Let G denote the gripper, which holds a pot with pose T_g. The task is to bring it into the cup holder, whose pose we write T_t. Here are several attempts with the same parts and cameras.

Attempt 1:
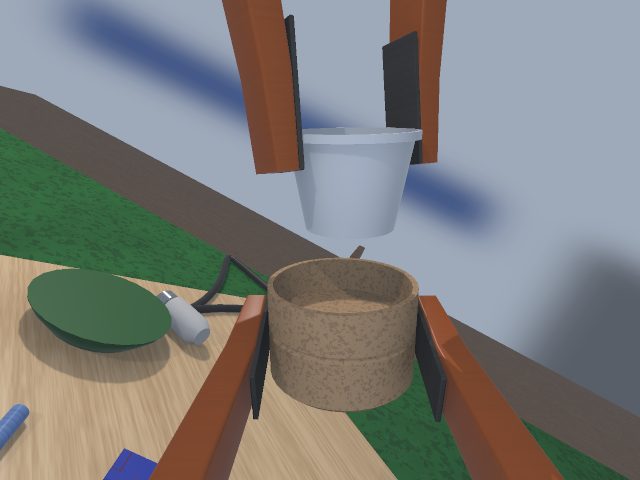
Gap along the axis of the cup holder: 14.9 mm

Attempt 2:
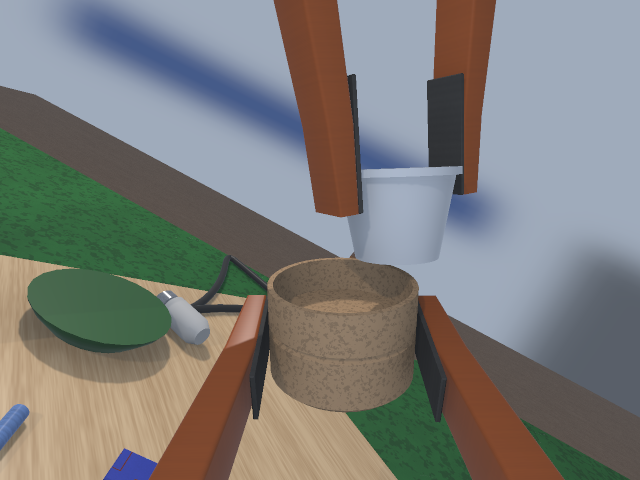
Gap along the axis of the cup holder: 4.2 mm

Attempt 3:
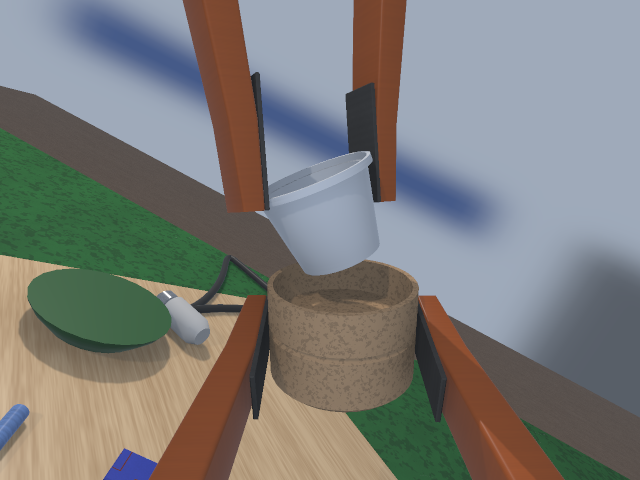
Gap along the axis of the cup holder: 4.3 mm

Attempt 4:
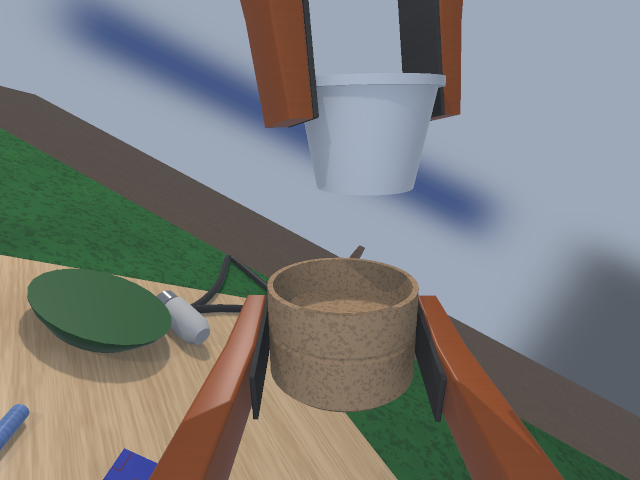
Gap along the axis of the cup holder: 26.7 mm

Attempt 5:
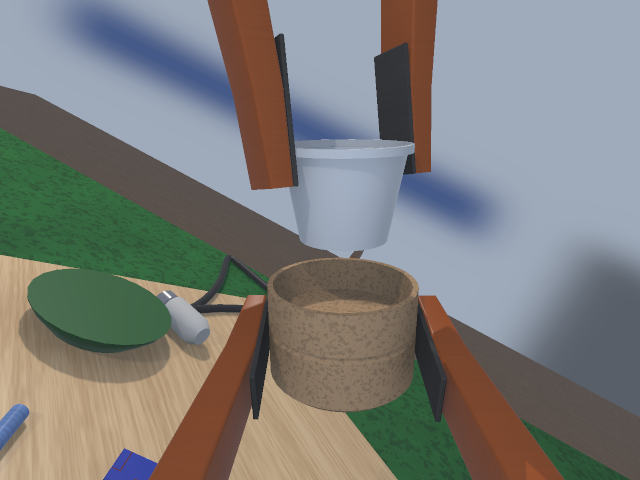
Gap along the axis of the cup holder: 11.6 mm

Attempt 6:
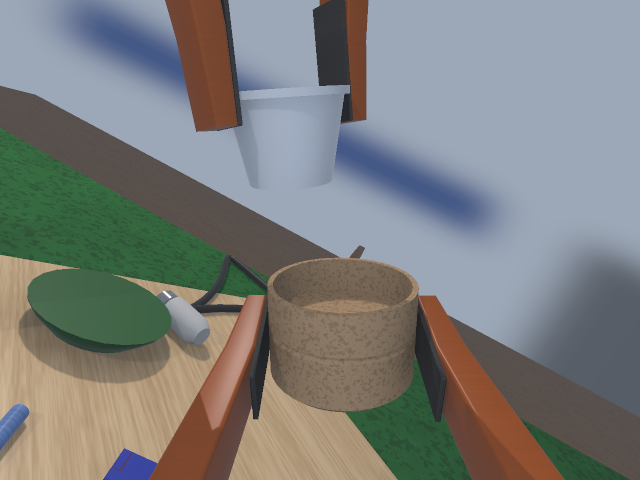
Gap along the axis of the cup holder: 25.3 mm

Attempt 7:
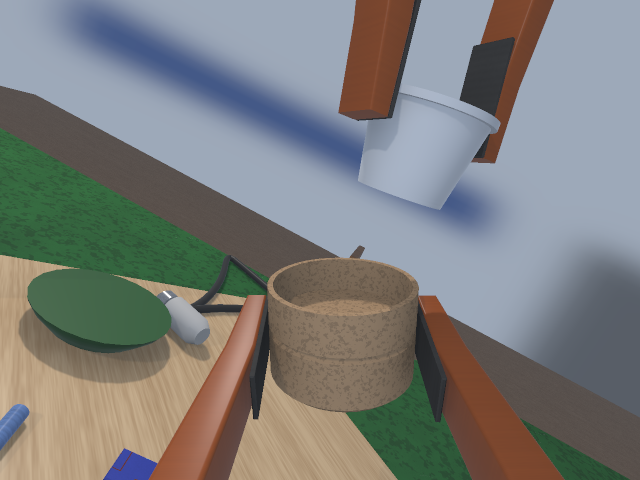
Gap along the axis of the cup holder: 22.3 mm
